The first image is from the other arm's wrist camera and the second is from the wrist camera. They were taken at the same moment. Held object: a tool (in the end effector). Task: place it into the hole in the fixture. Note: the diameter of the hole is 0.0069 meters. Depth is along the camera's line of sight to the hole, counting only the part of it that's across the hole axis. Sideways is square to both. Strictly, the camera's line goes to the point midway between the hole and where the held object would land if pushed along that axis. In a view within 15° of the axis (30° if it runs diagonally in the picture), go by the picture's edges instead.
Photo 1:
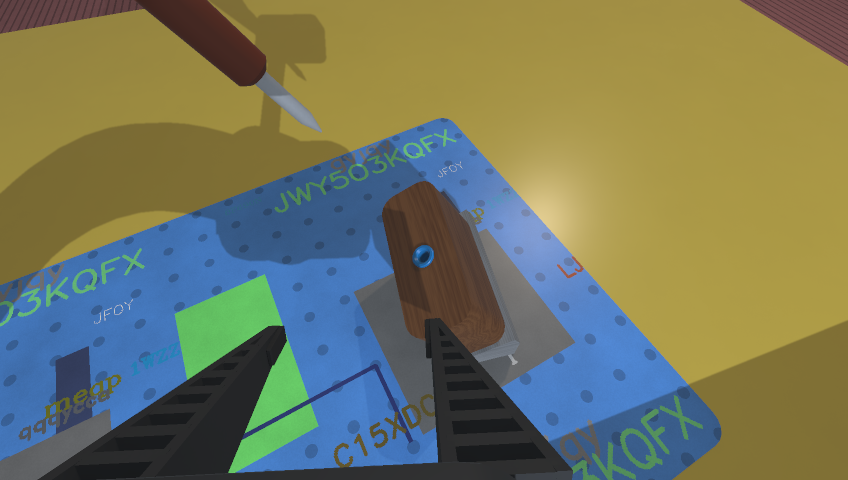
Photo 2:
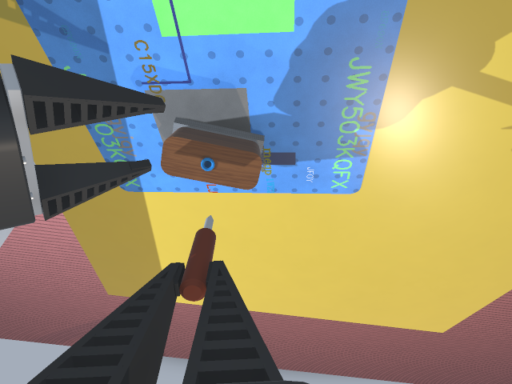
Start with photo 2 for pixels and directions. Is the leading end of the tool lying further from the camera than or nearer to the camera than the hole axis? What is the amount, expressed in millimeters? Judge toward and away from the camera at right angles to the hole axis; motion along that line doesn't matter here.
7.2 mm further
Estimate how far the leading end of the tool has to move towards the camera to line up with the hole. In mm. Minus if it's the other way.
7.2
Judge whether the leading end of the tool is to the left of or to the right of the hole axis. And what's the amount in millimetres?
13.9 mm right
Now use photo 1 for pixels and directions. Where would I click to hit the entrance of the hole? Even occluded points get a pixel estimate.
(422, 255)
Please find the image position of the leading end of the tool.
(321, 131)
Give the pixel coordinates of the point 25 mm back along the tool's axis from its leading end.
(265, 82)
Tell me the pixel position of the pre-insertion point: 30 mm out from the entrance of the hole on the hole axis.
(390, 232)
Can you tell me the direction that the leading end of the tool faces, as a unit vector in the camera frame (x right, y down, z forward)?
[0.48, 0.39, 0.78]
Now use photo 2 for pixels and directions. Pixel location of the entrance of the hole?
(207, 164)
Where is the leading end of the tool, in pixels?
(210, 215)
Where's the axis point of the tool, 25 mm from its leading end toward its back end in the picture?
(206, 232)
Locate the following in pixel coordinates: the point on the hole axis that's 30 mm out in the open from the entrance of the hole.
(203, 174)
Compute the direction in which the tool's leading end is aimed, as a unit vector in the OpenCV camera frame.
[-0.03, -0.35, 0.94]
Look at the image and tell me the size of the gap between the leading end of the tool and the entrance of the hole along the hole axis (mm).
85.0
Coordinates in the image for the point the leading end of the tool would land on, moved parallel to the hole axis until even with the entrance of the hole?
(220, 176)
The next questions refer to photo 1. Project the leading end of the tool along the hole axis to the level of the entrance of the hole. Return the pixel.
(430, 228)
